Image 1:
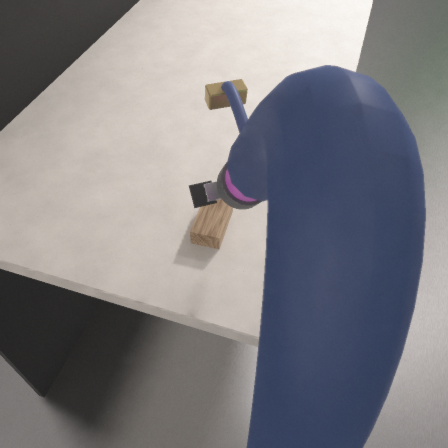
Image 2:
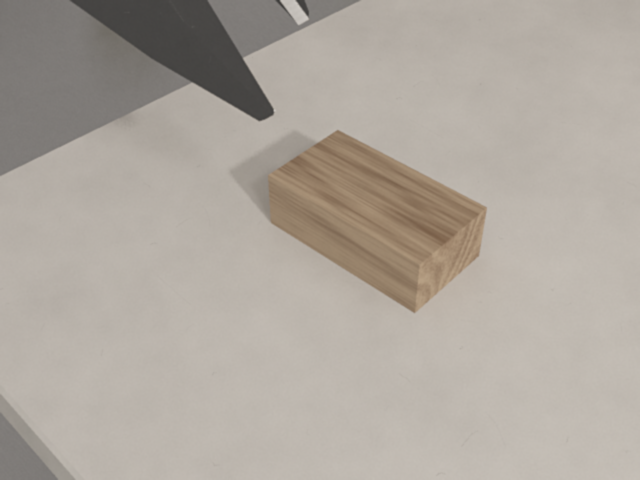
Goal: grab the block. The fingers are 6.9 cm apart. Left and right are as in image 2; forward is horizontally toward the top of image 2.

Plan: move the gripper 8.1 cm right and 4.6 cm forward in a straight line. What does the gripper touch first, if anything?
Nothing
